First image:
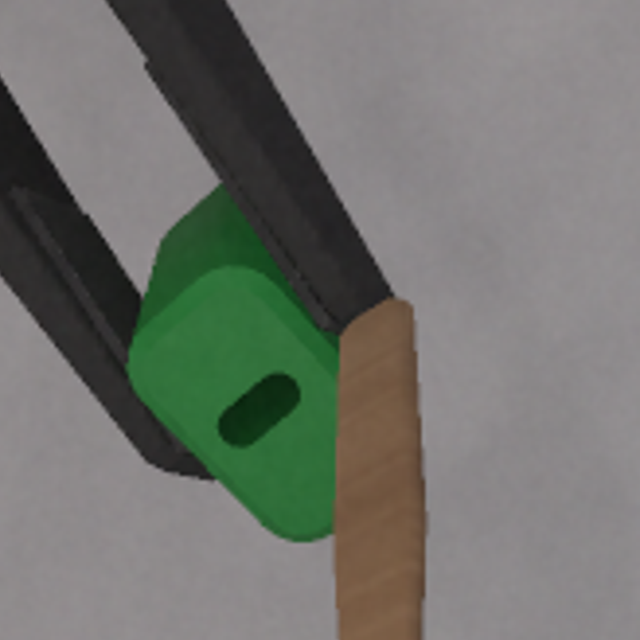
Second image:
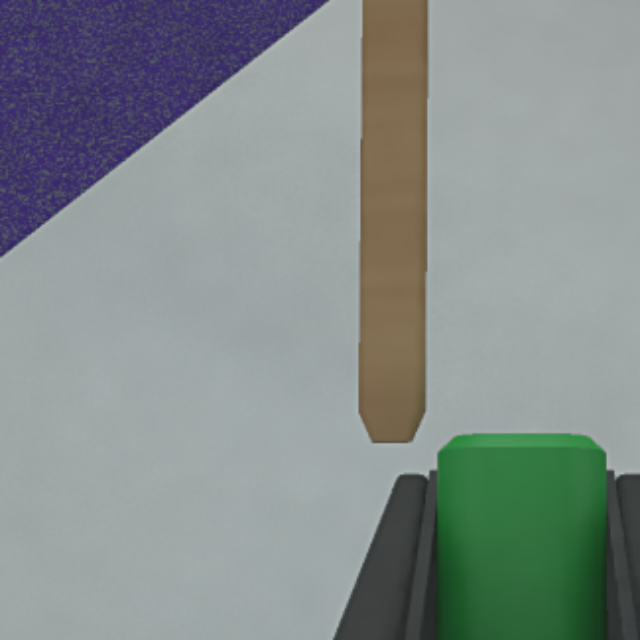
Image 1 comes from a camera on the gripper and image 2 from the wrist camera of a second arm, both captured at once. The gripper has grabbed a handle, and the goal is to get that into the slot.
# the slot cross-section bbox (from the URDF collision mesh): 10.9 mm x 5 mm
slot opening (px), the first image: (258, 410)
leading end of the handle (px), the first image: (376, 315)
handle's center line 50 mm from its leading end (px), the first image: (379, 494)
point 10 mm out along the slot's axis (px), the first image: (255, 443)
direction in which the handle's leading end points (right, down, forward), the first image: [-0.02, -0.53, 0.84]
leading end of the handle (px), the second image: (391, 442)
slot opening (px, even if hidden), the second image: (525, 446)
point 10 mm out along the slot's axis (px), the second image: (525, 370)
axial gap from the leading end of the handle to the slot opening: 1 mm
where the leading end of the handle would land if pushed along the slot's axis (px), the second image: (391, 447)
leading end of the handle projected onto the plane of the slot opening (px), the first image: (376, 313)

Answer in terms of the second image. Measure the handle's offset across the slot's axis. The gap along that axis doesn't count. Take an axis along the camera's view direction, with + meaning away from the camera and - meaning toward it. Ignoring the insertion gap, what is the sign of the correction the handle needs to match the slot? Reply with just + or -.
-

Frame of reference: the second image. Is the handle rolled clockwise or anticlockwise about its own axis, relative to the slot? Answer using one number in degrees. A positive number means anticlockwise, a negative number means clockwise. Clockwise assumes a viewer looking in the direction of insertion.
-8.7

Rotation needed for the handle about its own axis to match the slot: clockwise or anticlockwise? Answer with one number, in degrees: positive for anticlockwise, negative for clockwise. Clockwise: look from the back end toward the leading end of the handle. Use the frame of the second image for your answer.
8.7

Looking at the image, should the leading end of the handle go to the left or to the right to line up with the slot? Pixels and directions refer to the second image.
right

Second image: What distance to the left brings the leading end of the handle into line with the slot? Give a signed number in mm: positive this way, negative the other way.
-17

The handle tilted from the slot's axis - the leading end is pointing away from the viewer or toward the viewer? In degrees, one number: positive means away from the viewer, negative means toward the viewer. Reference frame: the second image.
0.0
